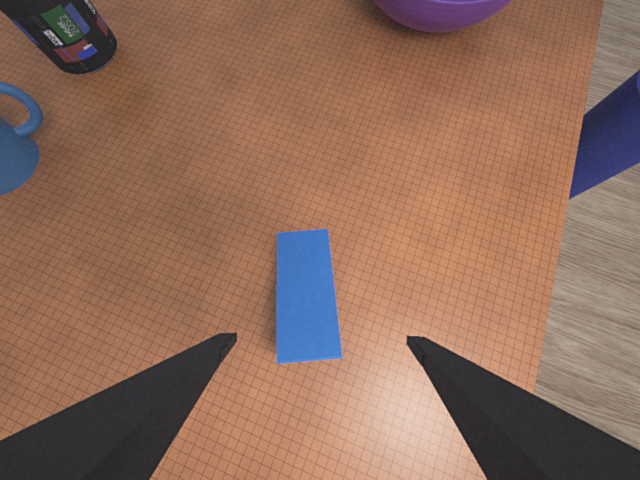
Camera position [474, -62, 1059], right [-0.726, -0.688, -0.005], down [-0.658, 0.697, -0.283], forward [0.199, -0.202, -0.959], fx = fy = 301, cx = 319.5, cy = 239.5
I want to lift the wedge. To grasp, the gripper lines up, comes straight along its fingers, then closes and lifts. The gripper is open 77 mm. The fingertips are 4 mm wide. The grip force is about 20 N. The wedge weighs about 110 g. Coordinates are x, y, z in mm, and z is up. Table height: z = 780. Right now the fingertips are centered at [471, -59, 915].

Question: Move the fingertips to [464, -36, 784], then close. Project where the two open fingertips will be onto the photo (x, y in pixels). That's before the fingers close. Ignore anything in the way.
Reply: [263, 359] and [353, 361]

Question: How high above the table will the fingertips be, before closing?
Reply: 4 mm

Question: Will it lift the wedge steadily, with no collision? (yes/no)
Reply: no
